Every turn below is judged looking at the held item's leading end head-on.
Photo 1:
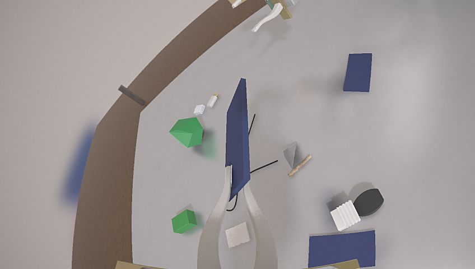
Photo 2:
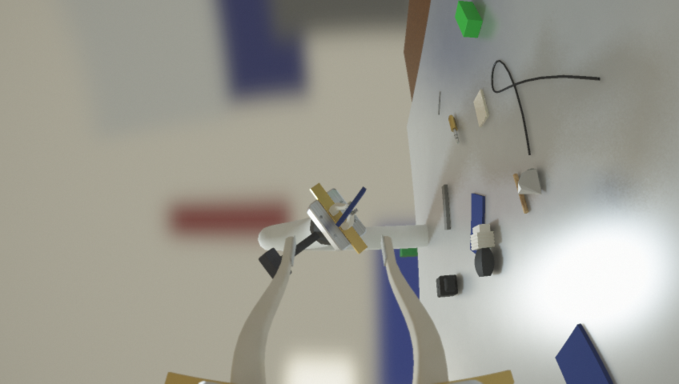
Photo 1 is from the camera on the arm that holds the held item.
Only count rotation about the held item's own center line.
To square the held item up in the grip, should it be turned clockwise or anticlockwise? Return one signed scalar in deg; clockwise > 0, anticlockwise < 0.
16.9
